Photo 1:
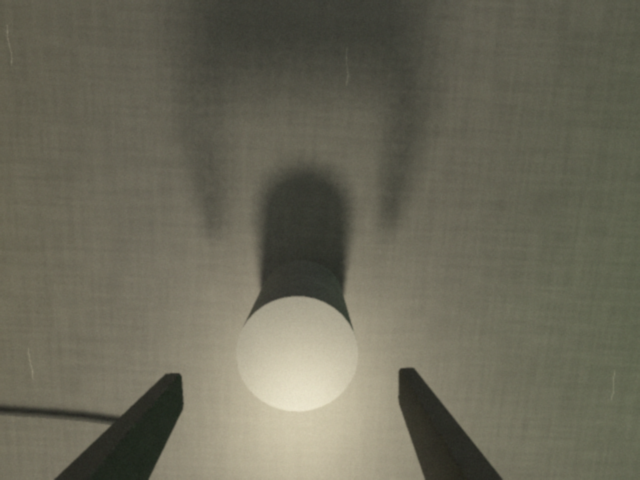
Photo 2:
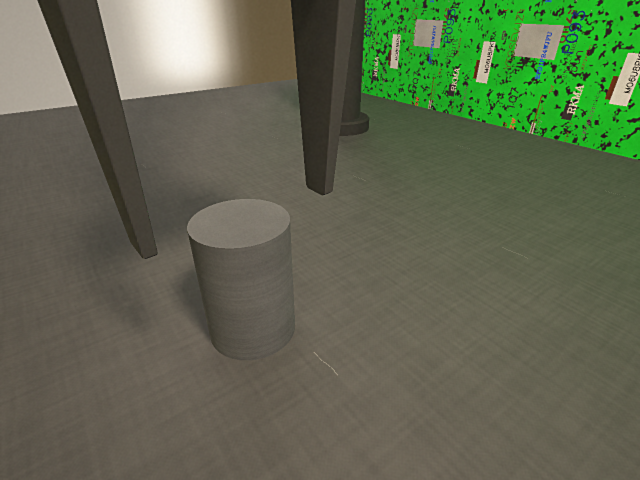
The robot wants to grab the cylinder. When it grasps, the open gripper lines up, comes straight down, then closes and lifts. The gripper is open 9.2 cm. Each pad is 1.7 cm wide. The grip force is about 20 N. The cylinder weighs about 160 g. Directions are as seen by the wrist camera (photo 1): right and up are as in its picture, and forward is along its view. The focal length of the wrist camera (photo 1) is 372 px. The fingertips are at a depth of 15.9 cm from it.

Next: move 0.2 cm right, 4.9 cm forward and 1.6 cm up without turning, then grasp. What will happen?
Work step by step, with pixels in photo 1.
Open fingertips: [219, 325] and [384, 321]
Their height above the table: 3.5 cm
Way in: clear.
The fingers overlap it by 4.3 cm from their tips.
Width at the pads: 5.3 cm
Once gripped, the pads press on it head-on.
Weight: about 160 g
Center of mass: [300, 322], 0.2 cm horizontally from the middle of where it's gripped
The pads can hold that.
Answer: It's held firmly, and lifts cleanly.
